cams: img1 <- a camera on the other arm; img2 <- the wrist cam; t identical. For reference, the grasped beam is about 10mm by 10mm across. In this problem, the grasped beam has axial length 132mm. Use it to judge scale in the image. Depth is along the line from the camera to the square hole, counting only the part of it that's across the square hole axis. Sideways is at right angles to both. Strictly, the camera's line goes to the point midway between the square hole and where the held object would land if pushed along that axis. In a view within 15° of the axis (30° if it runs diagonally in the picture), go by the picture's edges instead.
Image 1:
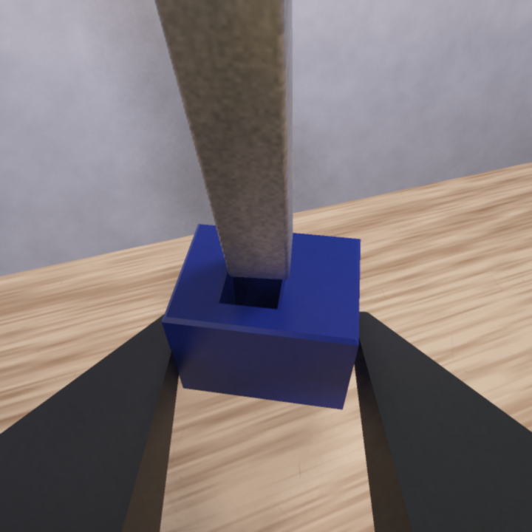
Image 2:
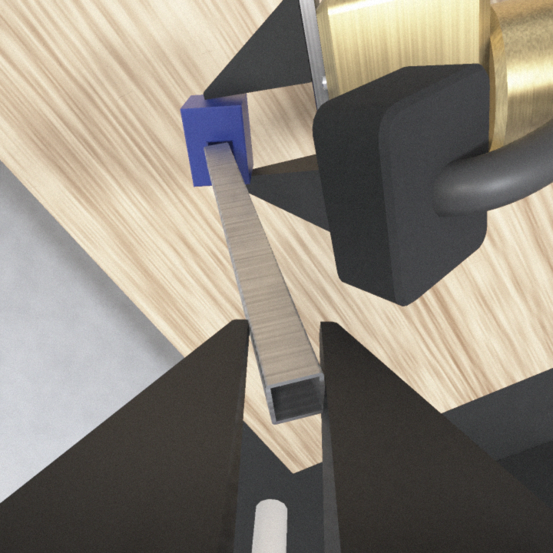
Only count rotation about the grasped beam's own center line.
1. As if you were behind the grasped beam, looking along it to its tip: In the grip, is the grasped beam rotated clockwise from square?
no
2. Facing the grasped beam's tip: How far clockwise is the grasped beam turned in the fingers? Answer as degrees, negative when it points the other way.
7.5
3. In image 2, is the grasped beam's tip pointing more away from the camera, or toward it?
away
